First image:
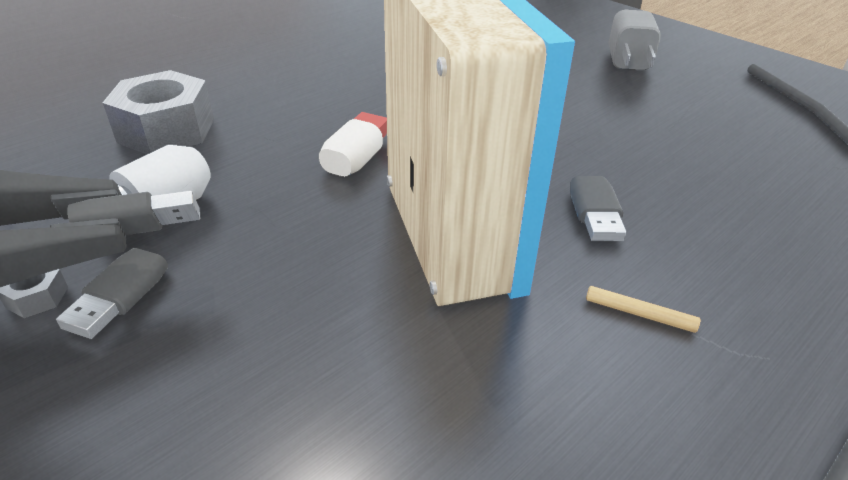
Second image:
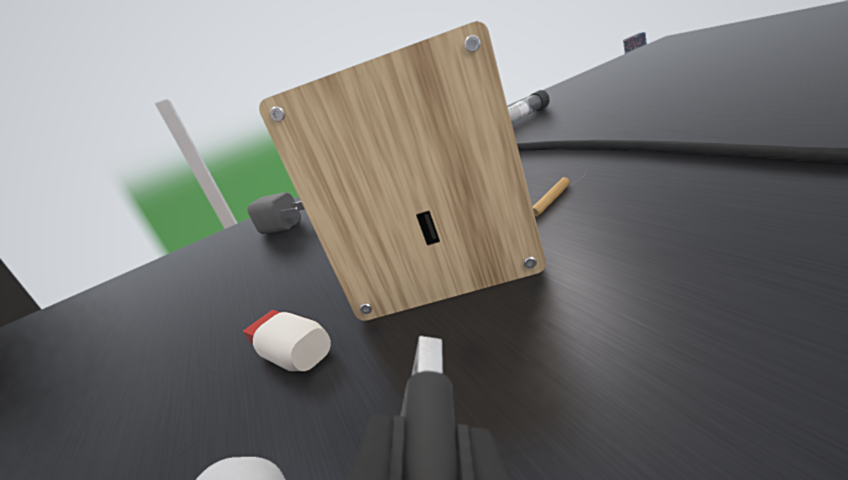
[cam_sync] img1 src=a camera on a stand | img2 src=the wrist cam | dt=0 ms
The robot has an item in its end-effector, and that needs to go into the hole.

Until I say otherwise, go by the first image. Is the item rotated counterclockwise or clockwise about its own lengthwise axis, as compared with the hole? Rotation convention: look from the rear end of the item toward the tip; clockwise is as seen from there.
Clockwise
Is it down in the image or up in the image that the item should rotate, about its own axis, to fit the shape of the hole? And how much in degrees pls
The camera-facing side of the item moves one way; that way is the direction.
Up, 28 degrees
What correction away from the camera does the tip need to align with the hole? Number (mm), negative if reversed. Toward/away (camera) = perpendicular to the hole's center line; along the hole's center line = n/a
0.0
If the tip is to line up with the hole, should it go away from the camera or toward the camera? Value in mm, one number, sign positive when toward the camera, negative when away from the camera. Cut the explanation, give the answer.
0.0
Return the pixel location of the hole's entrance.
[411, 175]
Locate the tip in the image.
[196, 205]
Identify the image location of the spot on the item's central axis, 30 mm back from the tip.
[92, 219]
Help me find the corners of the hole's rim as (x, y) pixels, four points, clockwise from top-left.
[410, 155], [413, 163], [413, 194], [409, 186]
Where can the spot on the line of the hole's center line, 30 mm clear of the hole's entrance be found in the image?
[323, 187]
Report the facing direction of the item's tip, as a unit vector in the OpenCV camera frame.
[0.97, -0.16, 0.21]
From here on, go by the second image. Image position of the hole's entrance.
[428, 228]
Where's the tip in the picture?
[425, 360]
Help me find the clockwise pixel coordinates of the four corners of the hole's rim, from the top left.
[415, 214], [429, 210], [440, 241], [426, 245]
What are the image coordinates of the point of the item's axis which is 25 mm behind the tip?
[423, 471]
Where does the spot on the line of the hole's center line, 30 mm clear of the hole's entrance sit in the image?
[427, 268]
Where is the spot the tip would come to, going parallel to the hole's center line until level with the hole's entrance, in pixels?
[428, 228]
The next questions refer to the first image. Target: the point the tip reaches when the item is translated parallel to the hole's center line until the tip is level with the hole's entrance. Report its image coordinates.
[411, 175]
